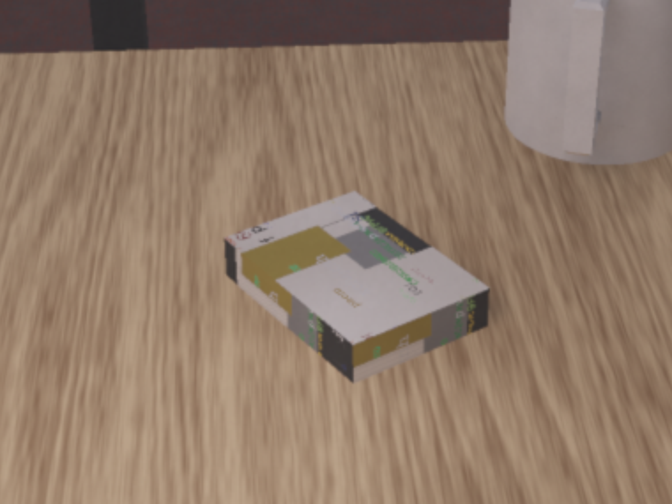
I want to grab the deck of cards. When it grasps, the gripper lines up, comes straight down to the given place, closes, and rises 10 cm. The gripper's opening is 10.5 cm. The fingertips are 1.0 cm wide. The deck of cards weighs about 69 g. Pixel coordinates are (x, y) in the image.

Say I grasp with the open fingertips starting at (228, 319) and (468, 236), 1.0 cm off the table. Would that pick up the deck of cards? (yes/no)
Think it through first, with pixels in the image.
Way in: clear.
The fingers overlap it by 0.6 cm from their tips.
Width at the pads: 6.0 cm
Once gripped, the pads press on it head-on.
Weight: about 69 g
Center of mass: (354, 281), 0.1 cm horizontally from the middle of where it's gripped
The pads can hold that.
Answer: yes
